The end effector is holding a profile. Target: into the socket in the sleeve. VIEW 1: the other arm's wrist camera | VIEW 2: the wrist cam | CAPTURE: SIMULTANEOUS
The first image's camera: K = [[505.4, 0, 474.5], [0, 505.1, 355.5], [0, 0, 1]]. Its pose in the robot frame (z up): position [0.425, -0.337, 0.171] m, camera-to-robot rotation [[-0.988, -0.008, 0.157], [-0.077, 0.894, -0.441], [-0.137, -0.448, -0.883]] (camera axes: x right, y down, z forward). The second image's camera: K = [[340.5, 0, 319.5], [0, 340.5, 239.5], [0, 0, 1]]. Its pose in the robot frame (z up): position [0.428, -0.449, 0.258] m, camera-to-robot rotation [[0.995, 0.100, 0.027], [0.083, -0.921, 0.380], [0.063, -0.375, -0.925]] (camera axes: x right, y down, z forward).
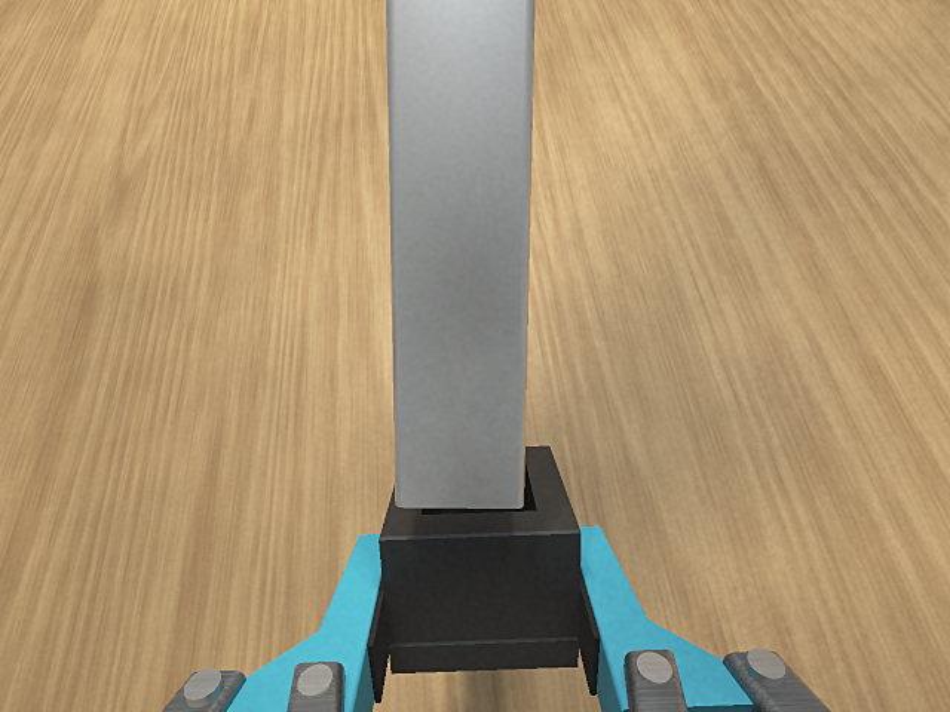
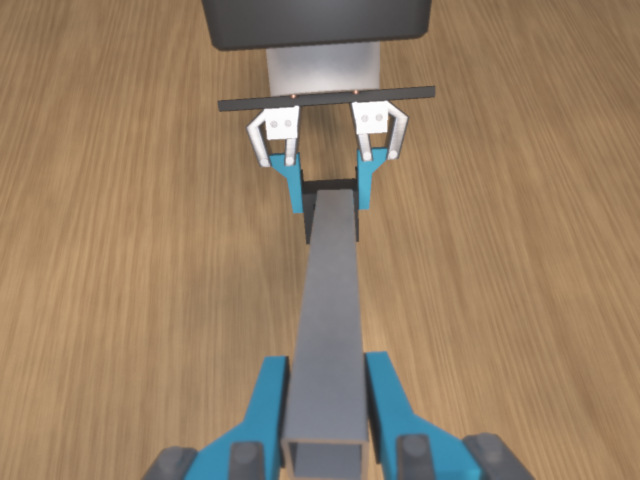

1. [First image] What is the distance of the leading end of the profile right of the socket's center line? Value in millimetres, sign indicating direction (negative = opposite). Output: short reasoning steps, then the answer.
Tip at (461, 482), socket at (478, 484)
Gap along the axis ≈ 6.5 mm
Pushed straight in, it lands at (463, 515)
Its miss has a component of 16.3 px left
Scale that way ≈ 5.39 px/mm
Offset = 16.3 / 5.39 = 3.0 mm
Final answer: -3.0
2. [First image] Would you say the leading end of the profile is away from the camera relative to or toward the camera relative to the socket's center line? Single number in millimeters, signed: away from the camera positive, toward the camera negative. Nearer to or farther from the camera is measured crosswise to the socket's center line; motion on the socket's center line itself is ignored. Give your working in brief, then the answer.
The first image: tip at (461, 482), socket at (478, 484)
The second image: tip at (335, 205), socket at (331, 219)
Let g be the gap along the axis, d the offset away from the first image's camera, and s the offset to the right in the first image
s ≈ -3.0 mm
In the first image it looks 0.4 mm out along the axis: 0.87 g + 0.48 d + 0.01 s = 0.4
In the second image it looks -7.5 mm out along the axis: 0.39 g + 0.92 d + 0.04 s = -7.5
Solving: g = 6.4 mm, d = -10.7 mm
Final answer: -10.7
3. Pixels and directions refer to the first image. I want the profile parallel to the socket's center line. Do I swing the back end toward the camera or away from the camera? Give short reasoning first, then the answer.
If it were straight, the profile would be seen about 61° from end-on
It's seen about 67° from end-on
Its back end leans 67 - 61 = 6° away from the camera, so its tip points toward the camera
Final answer: Toward
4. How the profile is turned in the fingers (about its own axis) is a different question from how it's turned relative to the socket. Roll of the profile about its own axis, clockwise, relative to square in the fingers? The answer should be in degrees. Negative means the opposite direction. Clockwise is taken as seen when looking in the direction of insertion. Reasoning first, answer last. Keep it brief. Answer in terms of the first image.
Across its tip, its midline runs from (403, 481) to (519, 482)
Square in the fingers, that would run from (403, 481) to (519, 482)
So it's rolled about 0°
Final answer: 0
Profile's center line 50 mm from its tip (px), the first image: (462, 179)
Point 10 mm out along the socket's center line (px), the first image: (476, 436)
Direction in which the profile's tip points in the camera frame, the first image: [-0.01, 0.99, 0.15]
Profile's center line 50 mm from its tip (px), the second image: (333, 255)
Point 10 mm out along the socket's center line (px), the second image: (331, 225)
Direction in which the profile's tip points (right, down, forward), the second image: [0.05, -0.53, 0.84]
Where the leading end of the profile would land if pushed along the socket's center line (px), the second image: (335, 202)
